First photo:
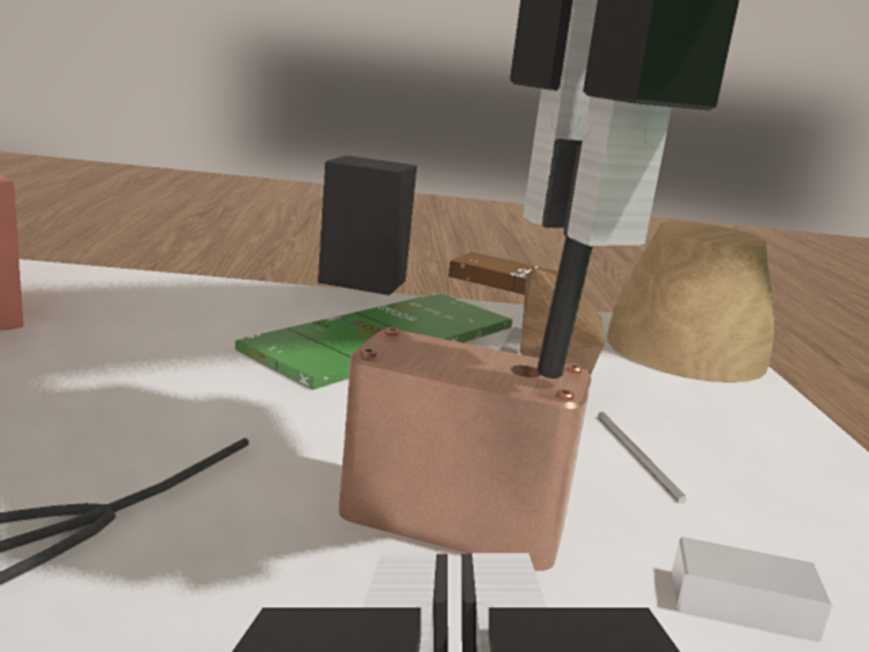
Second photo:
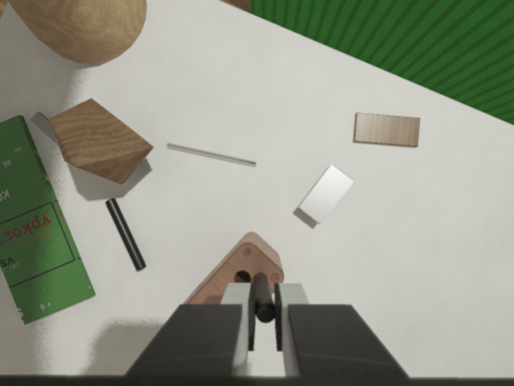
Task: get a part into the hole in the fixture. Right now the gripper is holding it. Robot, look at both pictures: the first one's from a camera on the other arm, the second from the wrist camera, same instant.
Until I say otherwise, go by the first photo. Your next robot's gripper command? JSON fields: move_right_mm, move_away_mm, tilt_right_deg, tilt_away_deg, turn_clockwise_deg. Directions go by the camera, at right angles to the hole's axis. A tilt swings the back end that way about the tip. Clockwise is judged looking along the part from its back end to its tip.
{"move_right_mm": -6.6, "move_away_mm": 7.6, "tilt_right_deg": -3, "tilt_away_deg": 1, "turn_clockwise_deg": 0}
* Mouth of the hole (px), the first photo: x=526, y=371
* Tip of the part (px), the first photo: x=549, y=374
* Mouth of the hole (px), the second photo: x=242, y=278
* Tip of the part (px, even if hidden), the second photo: x=260, y=279
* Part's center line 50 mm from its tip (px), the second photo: x=265, y=309
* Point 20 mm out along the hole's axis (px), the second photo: x=239, y=289
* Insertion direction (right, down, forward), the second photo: [0.02, 0.01, 1.00]
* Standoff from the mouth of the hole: 3.2 mm
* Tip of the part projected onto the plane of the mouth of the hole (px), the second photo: x=260, y=277
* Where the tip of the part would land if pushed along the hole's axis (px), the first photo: x=547, y=384
